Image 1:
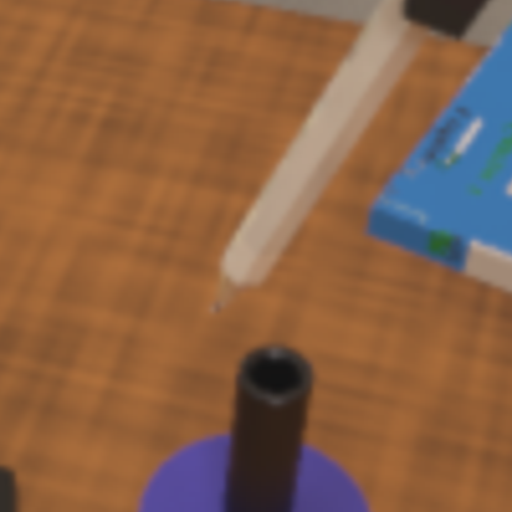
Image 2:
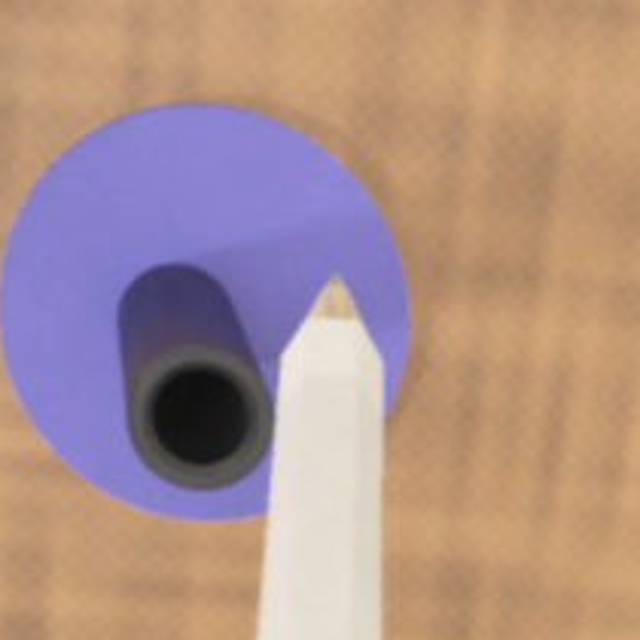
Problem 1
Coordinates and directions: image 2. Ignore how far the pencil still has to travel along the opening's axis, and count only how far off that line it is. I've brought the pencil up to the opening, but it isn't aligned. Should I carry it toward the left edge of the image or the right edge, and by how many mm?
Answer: The left edge, 13 mm
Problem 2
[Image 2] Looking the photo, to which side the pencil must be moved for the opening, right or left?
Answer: Left
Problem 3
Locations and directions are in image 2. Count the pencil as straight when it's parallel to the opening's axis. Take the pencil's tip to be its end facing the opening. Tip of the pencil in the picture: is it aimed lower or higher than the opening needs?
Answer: higher
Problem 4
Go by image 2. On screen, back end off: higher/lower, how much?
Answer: Lower, 17°
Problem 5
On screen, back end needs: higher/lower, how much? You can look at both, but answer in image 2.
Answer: Higher, 17°
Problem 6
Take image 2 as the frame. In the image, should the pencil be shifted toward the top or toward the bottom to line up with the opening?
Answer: Toward the bottom
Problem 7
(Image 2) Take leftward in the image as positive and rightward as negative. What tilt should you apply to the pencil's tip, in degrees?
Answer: 8°
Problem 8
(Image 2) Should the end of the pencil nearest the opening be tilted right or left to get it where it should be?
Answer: left
